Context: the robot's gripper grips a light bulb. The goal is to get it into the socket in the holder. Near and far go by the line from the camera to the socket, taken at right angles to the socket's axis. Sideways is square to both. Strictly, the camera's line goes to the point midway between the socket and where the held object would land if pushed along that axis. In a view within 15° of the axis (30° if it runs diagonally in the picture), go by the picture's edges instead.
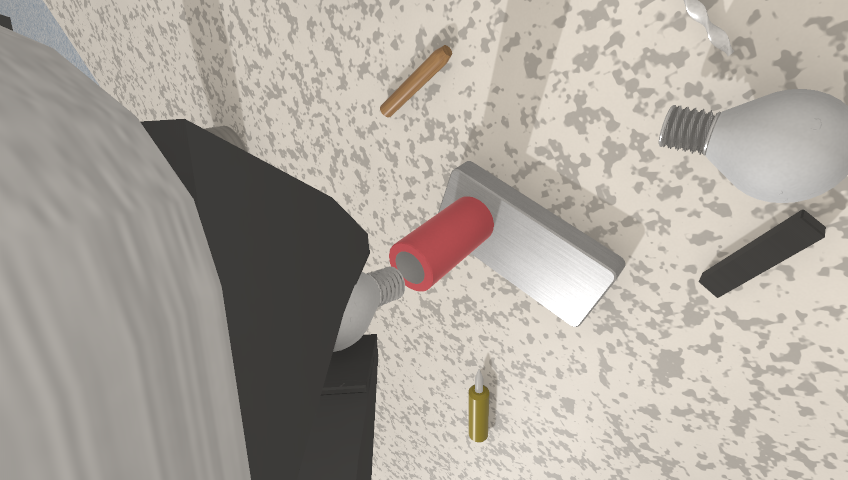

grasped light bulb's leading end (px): [393, 282]
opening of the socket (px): [409, 267]
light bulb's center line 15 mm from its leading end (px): [360, 294]
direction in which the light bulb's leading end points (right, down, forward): [0.66, -0.19, 0.73]
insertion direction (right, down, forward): [0.61, -0.45, 0.65]
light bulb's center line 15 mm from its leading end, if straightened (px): [363, 306]
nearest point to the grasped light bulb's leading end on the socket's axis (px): [391, 282]
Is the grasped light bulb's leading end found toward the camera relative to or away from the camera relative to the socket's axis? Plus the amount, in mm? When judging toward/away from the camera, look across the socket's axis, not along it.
toward, 0.8 mm
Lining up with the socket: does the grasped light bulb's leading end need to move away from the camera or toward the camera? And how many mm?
away, 0.8 mm
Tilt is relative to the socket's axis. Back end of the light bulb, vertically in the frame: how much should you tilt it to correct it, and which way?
13.9°, down
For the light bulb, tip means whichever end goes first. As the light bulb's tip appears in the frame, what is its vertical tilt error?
Tip tilted down
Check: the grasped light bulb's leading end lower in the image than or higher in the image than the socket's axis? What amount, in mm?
lower, 0.6 mm
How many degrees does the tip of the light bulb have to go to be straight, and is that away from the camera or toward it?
8.6°, toward the camera
